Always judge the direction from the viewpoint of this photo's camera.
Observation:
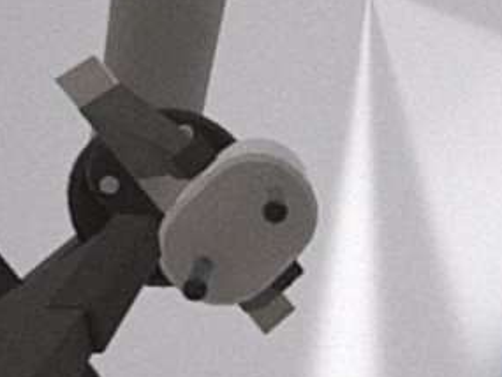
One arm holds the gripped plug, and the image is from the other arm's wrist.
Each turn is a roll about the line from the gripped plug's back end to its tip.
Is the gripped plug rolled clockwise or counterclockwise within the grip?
Counterclockwise
